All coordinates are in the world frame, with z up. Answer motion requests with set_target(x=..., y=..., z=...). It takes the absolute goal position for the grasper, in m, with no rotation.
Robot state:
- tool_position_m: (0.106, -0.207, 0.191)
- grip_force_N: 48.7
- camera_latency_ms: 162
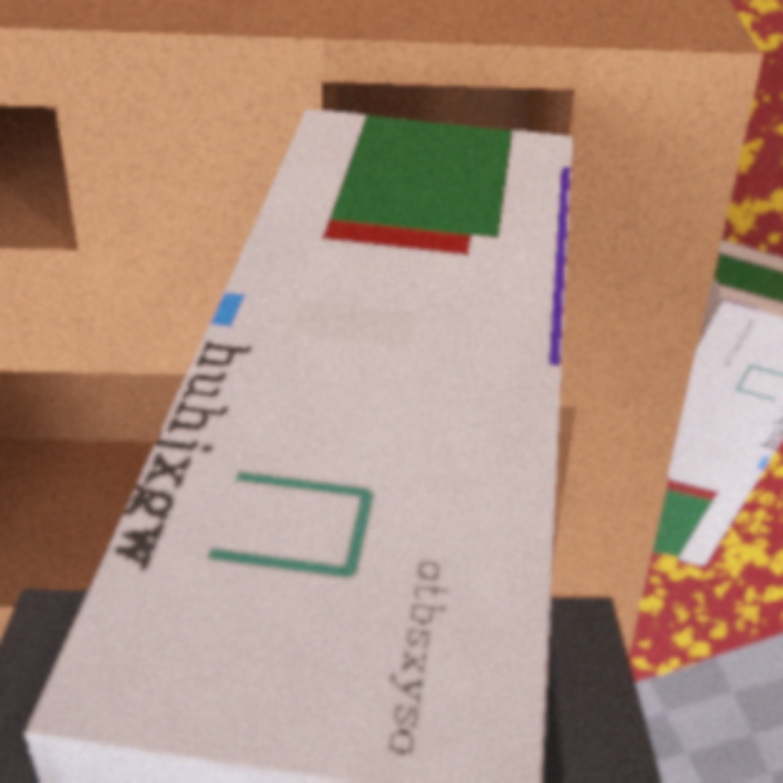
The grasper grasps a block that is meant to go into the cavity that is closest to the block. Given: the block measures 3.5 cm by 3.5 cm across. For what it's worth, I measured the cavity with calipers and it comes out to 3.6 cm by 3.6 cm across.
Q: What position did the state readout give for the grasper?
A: (0.106, -0.207, 0.191)
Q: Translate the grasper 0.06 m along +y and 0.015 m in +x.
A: set_target(x=0.121, y=-0.147, z=0.191)
